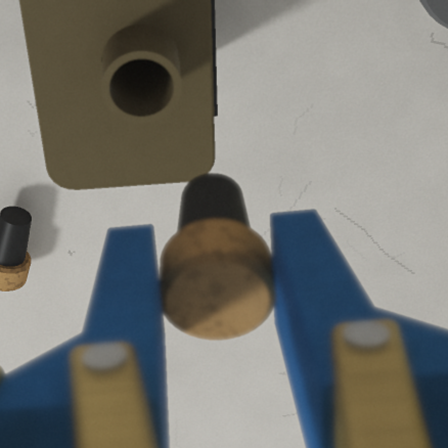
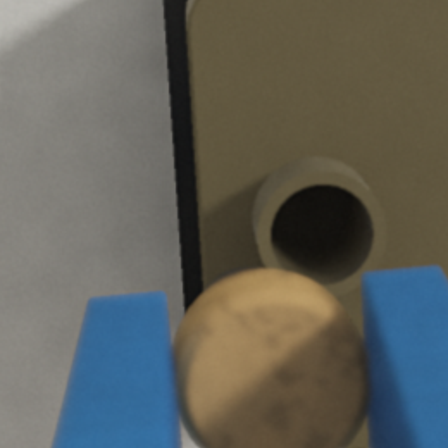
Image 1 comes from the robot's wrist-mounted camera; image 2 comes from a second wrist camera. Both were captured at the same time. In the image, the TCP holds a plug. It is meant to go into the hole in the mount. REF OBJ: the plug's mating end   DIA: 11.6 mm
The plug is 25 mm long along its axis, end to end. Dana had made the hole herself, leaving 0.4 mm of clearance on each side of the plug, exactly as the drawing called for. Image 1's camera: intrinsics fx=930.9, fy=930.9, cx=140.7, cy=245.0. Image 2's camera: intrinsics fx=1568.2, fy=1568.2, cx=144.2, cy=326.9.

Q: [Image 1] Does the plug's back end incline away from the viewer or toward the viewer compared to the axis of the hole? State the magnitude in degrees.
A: 0 deg
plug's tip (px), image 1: (212, 198)
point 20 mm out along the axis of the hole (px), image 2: (338, 270)
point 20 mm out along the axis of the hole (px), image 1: (143, 141)
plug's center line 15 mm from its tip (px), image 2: (263, 356)
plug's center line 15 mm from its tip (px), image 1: (215, 257)
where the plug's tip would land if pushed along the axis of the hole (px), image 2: (234, 239)
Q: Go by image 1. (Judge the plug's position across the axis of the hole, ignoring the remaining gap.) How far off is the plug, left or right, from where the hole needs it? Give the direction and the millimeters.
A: 10.5 mm right
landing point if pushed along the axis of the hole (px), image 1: (196, 84)
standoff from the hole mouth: 38.8 mm
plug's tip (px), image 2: (247, 316)
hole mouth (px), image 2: (321, 235)
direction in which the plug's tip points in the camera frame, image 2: [-0.03, -0.24, 0.97]
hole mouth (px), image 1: (141, 88)
